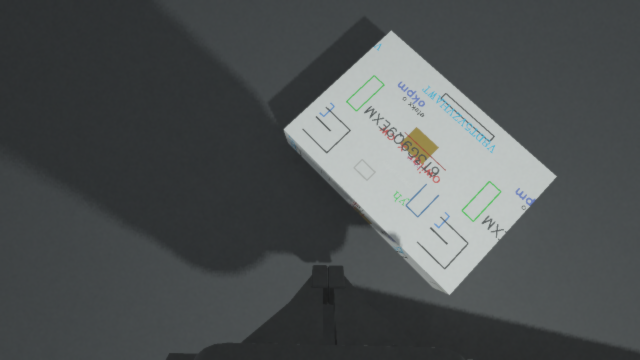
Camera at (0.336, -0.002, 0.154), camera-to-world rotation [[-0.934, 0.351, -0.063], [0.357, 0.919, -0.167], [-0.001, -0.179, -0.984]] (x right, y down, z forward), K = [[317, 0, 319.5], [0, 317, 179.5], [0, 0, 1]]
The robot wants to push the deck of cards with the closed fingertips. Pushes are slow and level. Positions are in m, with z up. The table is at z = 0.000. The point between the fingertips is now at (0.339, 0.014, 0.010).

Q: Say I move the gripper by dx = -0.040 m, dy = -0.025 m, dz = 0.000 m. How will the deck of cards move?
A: It slides along with almost no turn.

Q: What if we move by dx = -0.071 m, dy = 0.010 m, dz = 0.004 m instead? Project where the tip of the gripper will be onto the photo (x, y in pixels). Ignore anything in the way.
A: (488, 237)

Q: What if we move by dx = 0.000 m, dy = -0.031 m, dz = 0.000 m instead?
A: (302, 206)

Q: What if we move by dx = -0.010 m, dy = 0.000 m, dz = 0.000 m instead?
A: (349, 265)
